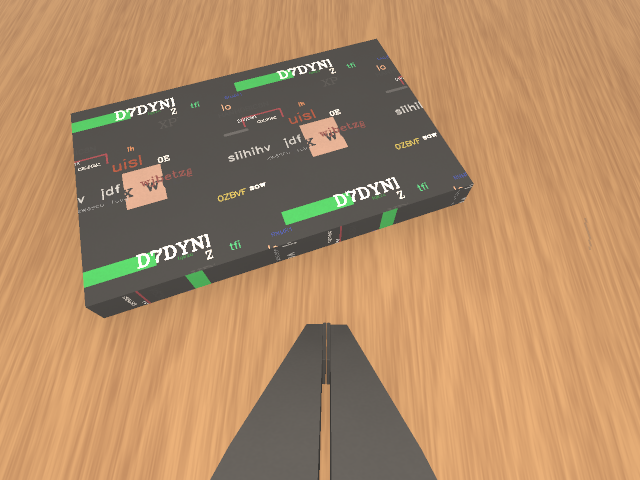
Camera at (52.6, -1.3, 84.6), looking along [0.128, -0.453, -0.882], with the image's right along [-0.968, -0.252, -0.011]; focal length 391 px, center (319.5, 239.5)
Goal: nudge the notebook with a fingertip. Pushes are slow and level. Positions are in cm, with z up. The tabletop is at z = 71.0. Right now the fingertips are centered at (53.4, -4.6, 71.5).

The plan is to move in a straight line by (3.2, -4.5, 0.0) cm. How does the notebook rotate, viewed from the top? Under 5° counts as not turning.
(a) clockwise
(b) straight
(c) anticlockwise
b

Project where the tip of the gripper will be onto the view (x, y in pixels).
(276, 204)

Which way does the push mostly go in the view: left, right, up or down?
up
